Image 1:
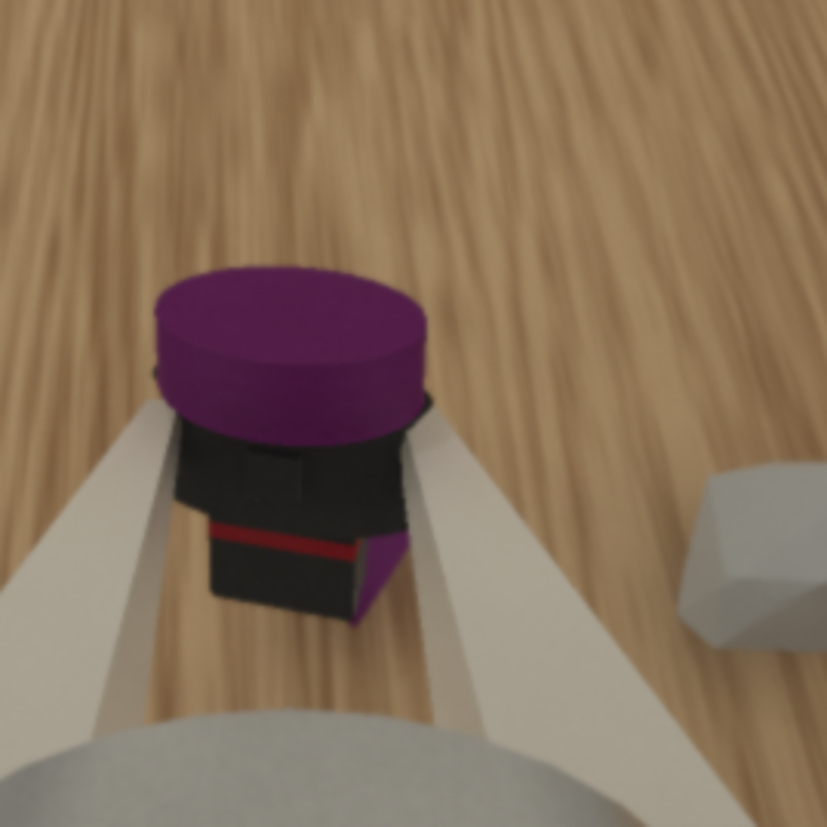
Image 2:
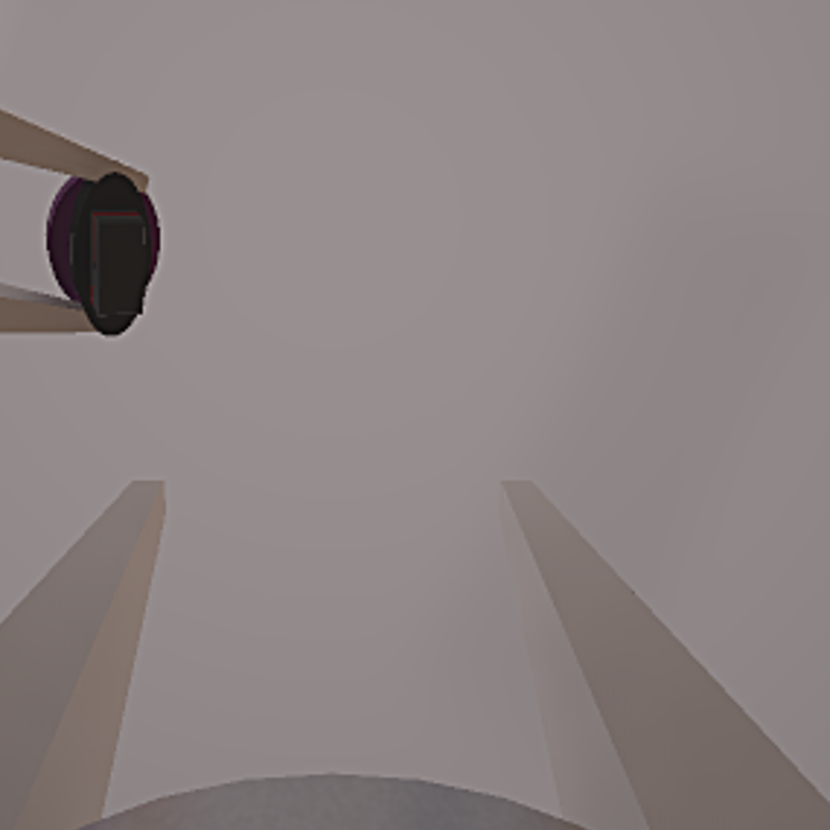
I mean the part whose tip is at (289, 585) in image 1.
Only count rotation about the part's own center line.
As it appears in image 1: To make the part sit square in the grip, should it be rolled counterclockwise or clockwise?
counterclockwise
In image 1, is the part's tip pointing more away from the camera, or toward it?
away
